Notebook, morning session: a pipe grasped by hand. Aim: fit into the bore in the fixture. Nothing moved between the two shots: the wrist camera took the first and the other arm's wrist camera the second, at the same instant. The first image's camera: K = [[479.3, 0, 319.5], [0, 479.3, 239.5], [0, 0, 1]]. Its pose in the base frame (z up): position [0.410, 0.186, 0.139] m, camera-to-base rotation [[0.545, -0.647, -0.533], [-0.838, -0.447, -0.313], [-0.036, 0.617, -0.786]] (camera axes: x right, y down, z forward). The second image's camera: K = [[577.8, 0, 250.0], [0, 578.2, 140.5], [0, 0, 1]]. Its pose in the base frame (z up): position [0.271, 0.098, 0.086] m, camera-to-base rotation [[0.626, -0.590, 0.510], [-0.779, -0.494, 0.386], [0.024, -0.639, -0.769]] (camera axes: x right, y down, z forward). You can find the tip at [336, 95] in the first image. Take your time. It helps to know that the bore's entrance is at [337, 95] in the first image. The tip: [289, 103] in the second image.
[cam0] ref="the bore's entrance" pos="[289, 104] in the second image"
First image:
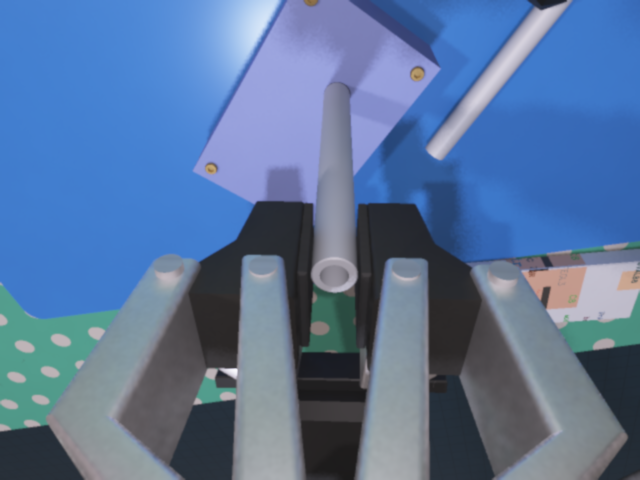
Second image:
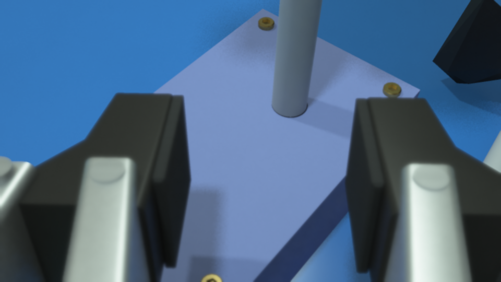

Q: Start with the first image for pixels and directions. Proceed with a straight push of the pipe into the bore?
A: Yes. It's lined up and straight, so guide it straight in.
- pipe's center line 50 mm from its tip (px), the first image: [335, 167]
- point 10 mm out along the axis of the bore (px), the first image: [336, 106]
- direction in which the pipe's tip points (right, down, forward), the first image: [0.03, -0.61, 0.79]
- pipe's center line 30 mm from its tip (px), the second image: [300, 6]
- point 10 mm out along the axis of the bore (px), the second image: [292, 75]
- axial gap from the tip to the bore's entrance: 0.2 mm
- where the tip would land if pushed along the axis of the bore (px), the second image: [289, 104]
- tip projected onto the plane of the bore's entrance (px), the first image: [336, 95]
